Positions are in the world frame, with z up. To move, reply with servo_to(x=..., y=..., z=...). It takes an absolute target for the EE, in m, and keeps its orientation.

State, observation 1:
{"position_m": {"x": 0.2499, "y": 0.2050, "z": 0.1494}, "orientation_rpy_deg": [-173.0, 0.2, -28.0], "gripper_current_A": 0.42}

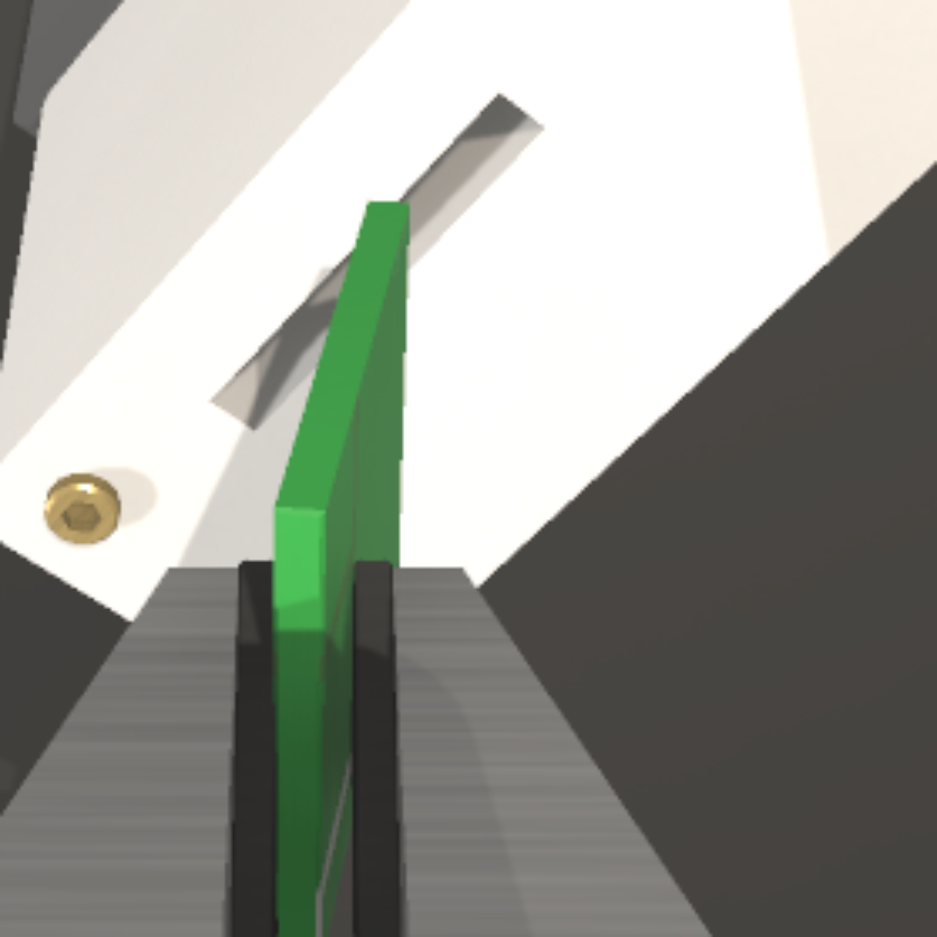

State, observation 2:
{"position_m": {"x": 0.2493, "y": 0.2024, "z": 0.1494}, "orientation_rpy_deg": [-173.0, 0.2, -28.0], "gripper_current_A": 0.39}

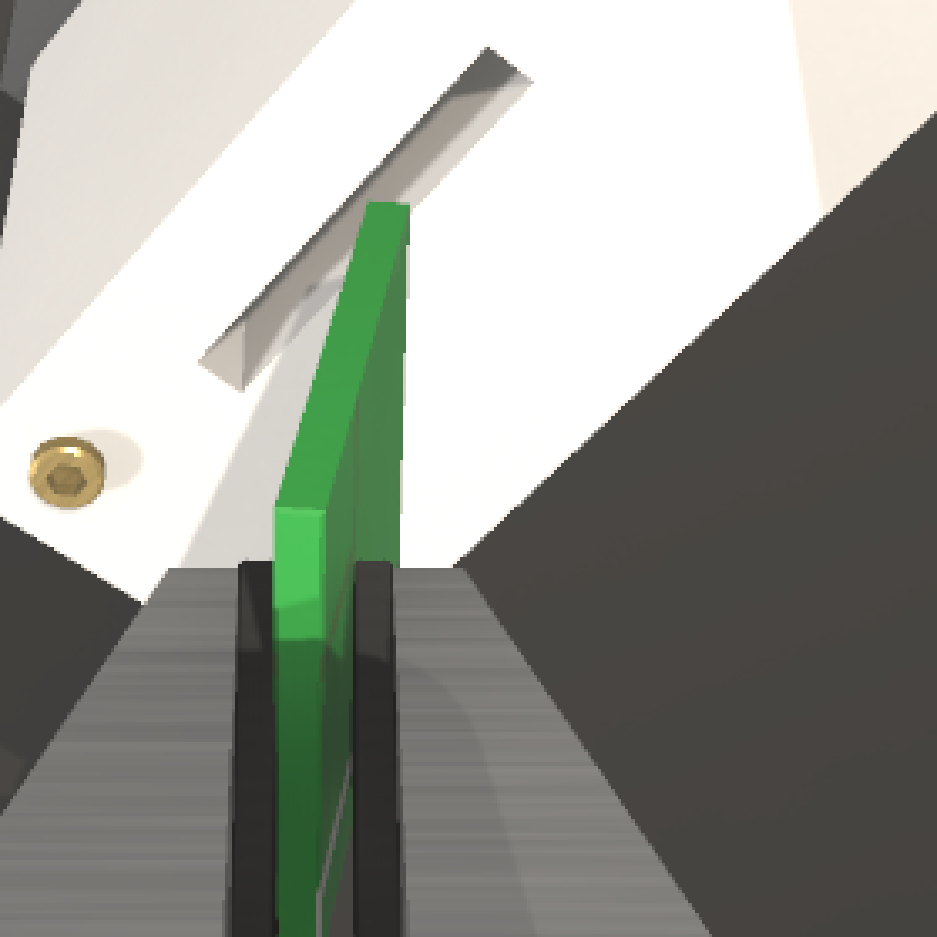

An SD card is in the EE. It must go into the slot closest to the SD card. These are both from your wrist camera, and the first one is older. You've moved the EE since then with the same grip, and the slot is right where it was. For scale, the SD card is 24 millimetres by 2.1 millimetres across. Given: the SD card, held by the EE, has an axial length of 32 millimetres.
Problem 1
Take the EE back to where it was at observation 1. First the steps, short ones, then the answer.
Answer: Now at {"x": 0.2493, "y": 0.2024, "z": 0.1494}
Move by {"x": 0.0006, "y": 0.0026, "z": 0.0000}
x: 0.2493 + 0.0006 = 0.2499
y: 0.2024 + 0.0026 = 0.2050
z: 0.1494 + 0.0000 = 0.1494
Final answer: servo_to(x=0.2499, y=0.2050, z=0.1494)
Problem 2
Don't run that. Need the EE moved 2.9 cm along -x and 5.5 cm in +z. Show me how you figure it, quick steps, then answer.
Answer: Now at {"x": 0.2493, "y": 0.2024, "z": 0.1494}
Move by {"x": -0.0290, "y": 0.0000, "z": 0.0550}
x: 0.2493 - 0.0290 = 0.2203
y: 0.2024 + 0.0000 = 0.2024
z: 0.1494 + 0.0550 = 0.2044
Final answer: servo_to(x=0.2203, y=0.2024, z=0.2044)
